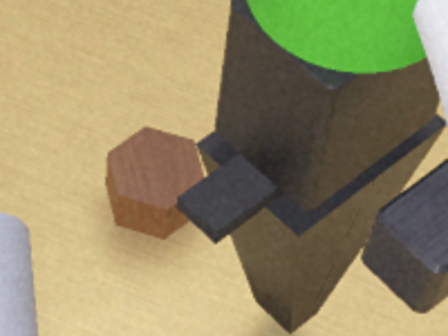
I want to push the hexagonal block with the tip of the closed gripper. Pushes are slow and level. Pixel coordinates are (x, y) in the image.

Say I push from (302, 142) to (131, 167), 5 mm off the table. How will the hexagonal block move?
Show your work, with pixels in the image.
In the image, it goes mostly left.
The center of mass is at (154, 182). Projected to the push's height, it's at (154, 189).
The push's line passes above the center of mass.
Pushing left, above the center of mass, turns it counterclockwise.
Answer: It slides, and turns counterclockwise by about 45° (seen from above).
